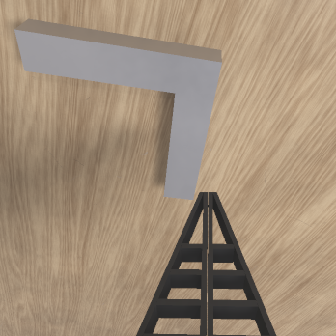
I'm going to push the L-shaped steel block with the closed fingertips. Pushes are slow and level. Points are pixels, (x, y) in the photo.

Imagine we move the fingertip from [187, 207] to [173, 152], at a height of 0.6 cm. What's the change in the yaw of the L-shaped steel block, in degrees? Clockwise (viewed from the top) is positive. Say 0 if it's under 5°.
0
